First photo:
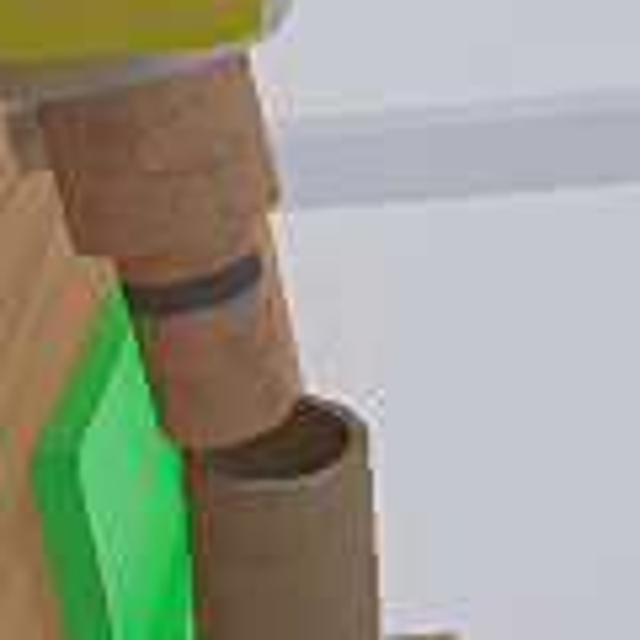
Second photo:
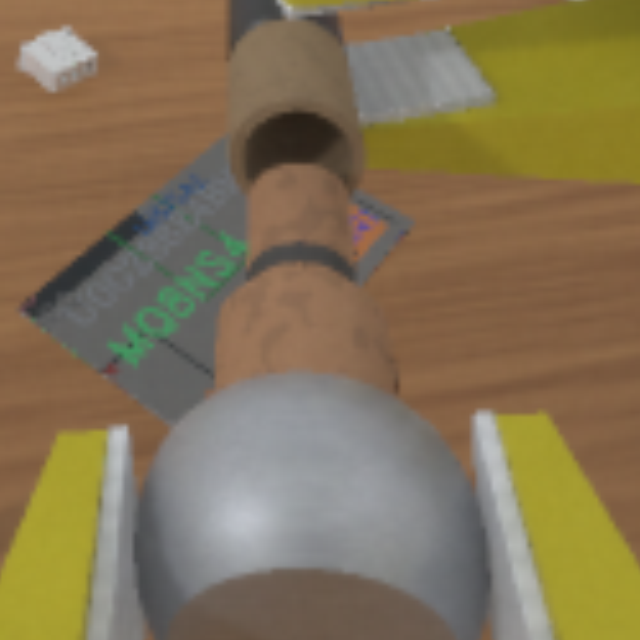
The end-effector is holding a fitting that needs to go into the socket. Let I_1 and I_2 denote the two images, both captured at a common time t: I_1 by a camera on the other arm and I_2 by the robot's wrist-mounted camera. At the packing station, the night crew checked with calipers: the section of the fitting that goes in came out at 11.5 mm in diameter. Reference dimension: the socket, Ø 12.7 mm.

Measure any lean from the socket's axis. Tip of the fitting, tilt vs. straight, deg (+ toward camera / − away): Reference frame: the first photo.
3°
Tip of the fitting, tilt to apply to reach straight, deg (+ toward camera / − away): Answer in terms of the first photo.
-3°
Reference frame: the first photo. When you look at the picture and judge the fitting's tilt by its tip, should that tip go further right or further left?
The tip should go further left.
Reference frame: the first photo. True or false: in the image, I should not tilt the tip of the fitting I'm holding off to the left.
False
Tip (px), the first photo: (227, 415)
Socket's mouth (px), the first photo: (273, 438)
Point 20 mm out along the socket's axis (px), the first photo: (255, 204)
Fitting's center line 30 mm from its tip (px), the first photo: (137, 61)
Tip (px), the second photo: (298, 198)
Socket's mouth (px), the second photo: (297, 159)
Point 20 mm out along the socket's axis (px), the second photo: (310, 285)
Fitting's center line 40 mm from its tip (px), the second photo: (309, 574)
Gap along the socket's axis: 2 mm
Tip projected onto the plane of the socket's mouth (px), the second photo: (297, 186)
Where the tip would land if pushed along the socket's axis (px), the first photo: (229, 440)
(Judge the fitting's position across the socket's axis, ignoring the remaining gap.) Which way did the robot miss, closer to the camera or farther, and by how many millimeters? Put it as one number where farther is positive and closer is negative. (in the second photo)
+4 mm
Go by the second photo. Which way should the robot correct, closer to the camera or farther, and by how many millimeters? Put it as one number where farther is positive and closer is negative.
-4 mm
